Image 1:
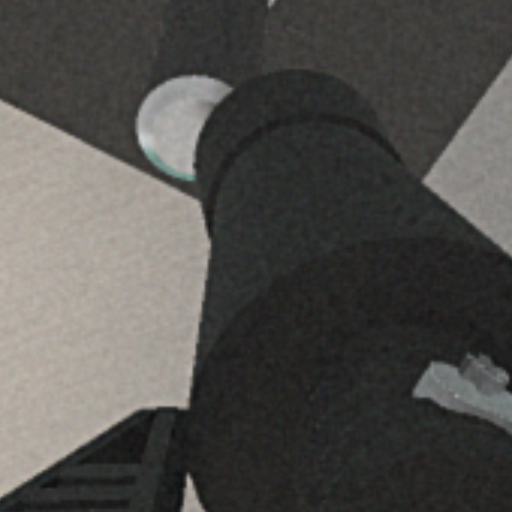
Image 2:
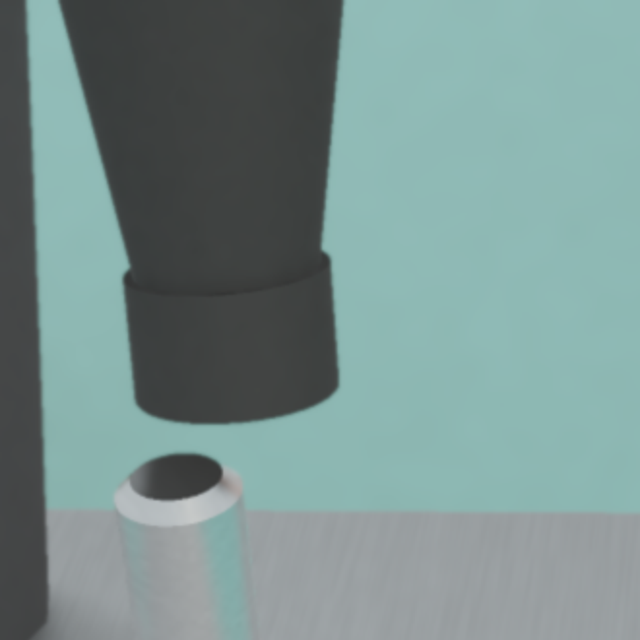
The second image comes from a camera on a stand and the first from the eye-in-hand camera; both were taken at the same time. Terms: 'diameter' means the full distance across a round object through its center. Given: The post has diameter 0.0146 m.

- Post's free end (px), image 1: (195, 137)
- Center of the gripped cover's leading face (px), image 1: (291, 160)
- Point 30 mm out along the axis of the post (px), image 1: (172, 269)
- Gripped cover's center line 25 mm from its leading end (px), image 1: (325, 250)
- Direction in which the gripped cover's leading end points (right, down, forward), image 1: [-0.20, -0.39, 0.90]
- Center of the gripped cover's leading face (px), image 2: (237, 393)
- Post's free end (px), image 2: (176, 476)
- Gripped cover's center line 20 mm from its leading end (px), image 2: (222, 220)
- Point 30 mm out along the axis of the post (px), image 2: (143, 233)
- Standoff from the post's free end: 4.8 mm
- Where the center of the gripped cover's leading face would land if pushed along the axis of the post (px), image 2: (241, 429)
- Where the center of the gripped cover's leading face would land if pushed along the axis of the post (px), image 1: (292, 142)
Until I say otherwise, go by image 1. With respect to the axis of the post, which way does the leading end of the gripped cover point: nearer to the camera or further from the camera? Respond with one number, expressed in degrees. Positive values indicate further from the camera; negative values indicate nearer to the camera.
7
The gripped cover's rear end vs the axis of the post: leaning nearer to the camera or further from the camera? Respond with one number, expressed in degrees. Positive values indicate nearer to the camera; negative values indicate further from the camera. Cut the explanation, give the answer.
7
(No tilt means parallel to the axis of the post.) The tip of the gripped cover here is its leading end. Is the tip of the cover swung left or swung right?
It's swung left.
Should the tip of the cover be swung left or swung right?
It should be swung right.
